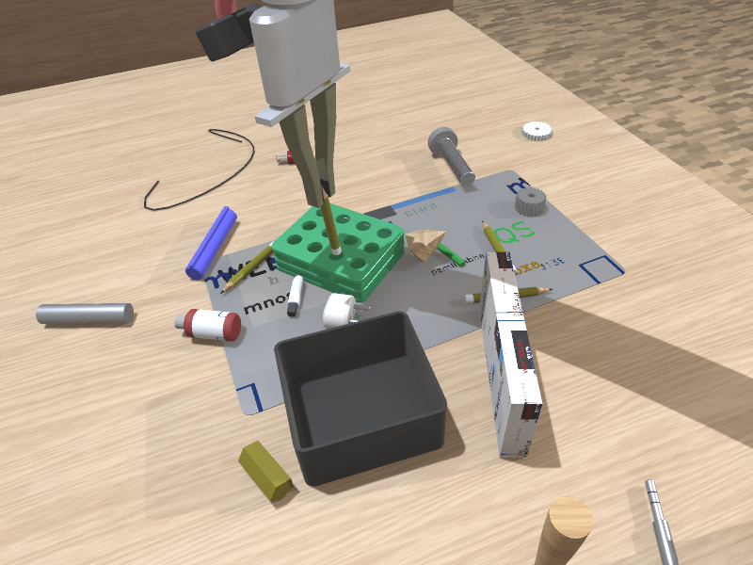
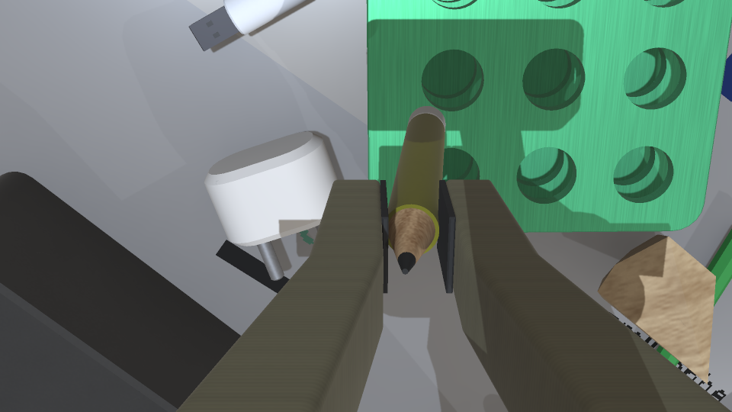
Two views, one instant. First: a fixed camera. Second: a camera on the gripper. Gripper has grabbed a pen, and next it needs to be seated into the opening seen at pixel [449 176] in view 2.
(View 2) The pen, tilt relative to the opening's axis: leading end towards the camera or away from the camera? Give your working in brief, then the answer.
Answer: Leading end at [427, 123]
50 mm back along its center line: [417, 187]
If it were straight, that would be at [446, 191]
The difference has a component of 10.5 px towards the camera
At about 4.96 px/mm, that's 10.5 / 4.96 = 2.1 mm
Its tail end leans asin(2.1 / 50) = 2° that way, so its leading end points away from the camera
Answer: away
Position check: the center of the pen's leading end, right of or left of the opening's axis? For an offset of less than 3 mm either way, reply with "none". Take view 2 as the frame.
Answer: none
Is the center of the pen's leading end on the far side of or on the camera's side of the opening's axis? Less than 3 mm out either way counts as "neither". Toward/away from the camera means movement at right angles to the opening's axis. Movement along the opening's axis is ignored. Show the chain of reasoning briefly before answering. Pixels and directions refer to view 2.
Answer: View 2: leading end at [427, 123], opening at [449, 176]
View 1: leading end at [336, 252], opening at [357, 263]
Let g be the gap along the axis, d the offset away from view 2's camera, and s the offset to the right in view 2
s ≈ -1.7 mm
In view 2 it looks -14.4 mm out along the axis: 0.33 g + 0.94 d + 0.01 s = -14.4
In view 1 it looks 12.7 mm out along the axis: 0.74 g - 0.22 d + 0.64 s = 12.7
Solving: g = 12.8 mm, d = -19.8 mm
Answer: camera's side
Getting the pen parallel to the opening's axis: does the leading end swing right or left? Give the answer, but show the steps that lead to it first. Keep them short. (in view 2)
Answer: Leading end at [427, 123]
50 mm back along its center line: [417, 187]
If it were straight, that would be at [446, 191]
The difference has a component of 26.4 px left
At about 5.3 px/mm, that's 26.4 / 5.3 = 5.0 mm
Its tail end leans asin(5.0 / 50) = 6° that way, so its leading end points right
Answer: left
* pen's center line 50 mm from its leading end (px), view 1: [327, 214]
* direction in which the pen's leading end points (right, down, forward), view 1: [0.12, 0.64, 0.76]
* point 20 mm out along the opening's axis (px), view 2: [457, 202]
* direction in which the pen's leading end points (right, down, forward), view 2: [0.11, -0.34, 0.93]
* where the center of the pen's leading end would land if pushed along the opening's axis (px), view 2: [423, 110]
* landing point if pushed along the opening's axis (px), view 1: [338, 261]
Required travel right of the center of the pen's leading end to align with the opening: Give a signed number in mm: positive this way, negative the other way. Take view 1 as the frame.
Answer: 19.0
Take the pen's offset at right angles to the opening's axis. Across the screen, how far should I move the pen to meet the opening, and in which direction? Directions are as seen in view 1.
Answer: 19.0 mm to the right
